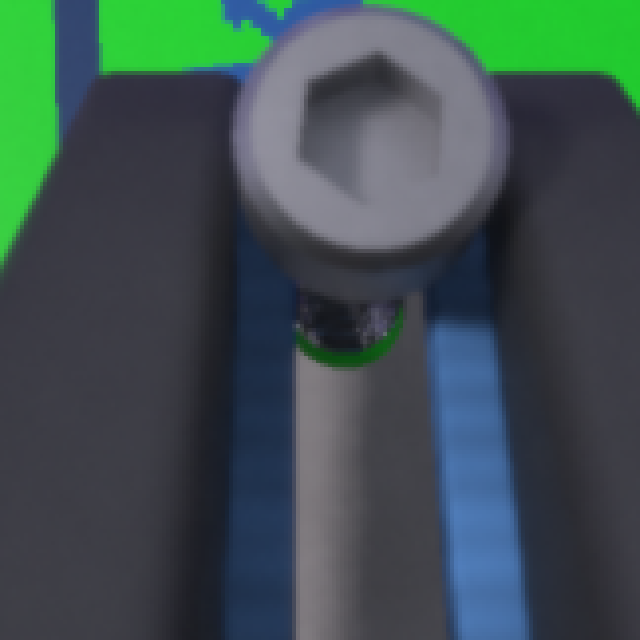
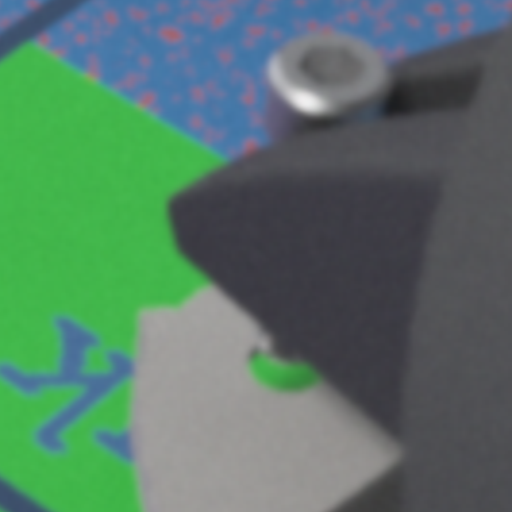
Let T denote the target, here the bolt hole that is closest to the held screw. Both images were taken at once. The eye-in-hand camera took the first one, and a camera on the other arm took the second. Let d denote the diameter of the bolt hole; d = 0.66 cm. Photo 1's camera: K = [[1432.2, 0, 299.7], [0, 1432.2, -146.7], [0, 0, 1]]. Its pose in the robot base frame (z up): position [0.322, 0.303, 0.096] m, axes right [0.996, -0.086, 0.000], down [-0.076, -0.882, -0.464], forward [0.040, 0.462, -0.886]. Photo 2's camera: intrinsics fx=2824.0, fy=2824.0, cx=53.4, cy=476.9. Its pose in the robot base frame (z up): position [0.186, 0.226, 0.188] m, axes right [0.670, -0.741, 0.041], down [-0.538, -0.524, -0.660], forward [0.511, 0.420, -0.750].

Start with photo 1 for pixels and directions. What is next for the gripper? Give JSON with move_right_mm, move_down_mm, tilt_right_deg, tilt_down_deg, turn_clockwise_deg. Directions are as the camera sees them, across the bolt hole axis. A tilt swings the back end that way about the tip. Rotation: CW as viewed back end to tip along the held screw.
{"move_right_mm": 0.1, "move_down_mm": 0.0, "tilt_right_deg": 0, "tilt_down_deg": 0, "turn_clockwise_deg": 0}
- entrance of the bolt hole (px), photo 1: (344, 305)
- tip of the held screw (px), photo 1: (344, 296)
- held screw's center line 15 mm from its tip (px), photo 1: (354, 230)
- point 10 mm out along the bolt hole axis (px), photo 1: (349, 266)
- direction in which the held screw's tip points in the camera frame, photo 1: [0.00, 0.46, 0.89]
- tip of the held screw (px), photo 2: (289, 342)
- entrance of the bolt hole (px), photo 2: (286, 364)
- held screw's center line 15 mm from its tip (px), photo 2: (309, 211)
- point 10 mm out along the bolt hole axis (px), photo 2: (299, 279)
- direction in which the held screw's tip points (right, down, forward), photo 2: [-0.04, 0.66, 0.75]
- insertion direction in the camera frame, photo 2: [-0.04, 0.66, 0.75]
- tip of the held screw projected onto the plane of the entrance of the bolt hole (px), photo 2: (286, 365)
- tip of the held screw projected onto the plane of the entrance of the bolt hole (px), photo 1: (342, 306)
